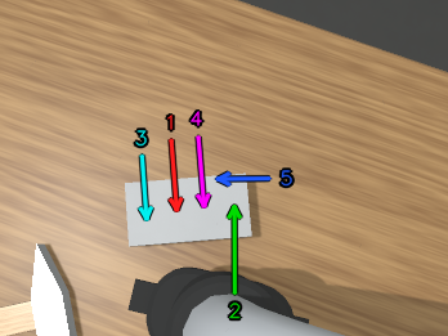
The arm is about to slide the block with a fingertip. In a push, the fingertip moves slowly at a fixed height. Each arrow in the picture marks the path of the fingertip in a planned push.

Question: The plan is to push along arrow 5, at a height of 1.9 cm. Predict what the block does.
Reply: It slides, and turns counterclockwise by about 15° (seen from above).
